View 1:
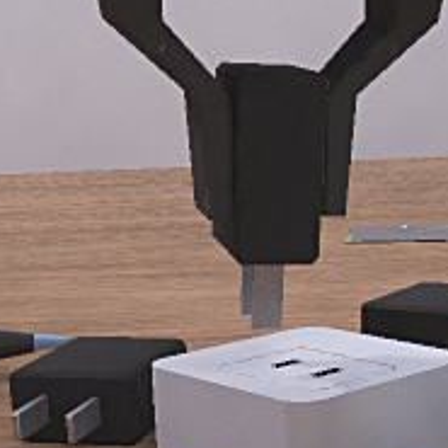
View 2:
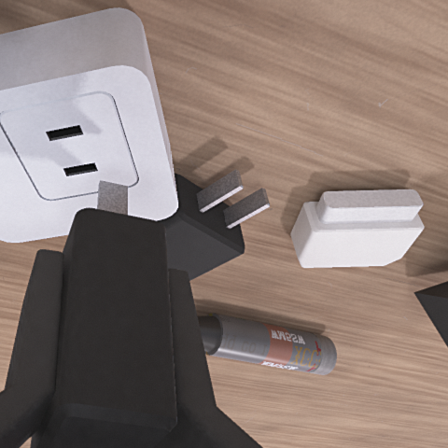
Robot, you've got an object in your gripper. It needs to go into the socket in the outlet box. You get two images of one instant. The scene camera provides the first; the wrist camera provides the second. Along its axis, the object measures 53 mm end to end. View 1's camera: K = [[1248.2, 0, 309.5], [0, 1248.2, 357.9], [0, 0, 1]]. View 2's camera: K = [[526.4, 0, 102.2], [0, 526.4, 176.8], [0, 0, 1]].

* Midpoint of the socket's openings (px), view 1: (306, 367)
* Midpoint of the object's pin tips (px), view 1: (259, 322)
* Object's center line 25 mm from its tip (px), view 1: (264, 206)
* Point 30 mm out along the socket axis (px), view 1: (301, 228)
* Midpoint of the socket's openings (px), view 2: (72, 152)
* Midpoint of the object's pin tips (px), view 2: (105, 202)
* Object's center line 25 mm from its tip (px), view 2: (101, 298)
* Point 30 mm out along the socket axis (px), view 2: (69, 264)
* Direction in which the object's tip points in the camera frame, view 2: [0.04, -0.71, 0.71]
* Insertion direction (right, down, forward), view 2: [-0.02, -0.76, 0.65]
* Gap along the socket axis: 10.0 mm
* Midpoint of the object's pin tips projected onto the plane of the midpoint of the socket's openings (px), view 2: (105, 170)
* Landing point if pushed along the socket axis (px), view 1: (261, 367)
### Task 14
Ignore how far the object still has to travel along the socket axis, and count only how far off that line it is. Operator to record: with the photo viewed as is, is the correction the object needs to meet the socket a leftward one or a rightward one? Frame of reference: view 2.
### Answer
Leftward
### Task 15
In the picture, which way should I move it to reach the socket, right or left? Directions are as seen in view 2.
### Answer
left
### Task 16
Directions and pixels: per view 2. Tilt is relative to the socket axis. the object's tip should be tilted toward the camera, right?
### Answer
yes
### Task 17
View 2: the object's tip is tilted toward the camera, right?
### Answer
no
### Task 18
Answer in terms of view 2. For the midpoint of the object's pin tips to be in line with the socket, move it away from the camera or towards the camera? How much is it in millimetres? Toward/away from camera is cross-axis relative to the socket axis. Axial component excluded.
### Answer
6.3 mm towards
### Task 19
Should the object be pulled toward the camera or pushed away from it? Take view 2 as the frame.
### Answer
pulled
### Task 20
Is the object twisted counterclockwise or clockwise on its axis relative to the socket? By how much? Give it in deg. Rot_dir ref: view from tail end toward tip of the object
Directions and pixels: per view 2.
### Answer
28.6° clockwise
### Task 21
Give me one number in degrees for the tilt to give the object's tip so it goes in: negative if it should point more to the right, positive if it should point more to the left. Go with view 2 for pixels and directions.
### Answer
+3.1°
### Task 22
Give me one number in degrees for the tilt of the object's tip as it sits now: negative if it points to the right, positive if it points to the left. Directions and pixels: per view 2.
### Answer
-3.1°
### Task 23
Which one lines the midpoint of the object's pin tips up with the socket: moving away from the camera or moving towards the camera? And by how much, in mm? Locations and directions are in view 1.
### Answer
2.4 mm towards
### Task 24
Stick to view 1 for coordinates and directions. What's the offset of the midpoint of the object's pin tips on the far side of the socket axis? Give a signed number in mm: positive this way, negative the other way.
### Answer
2.4
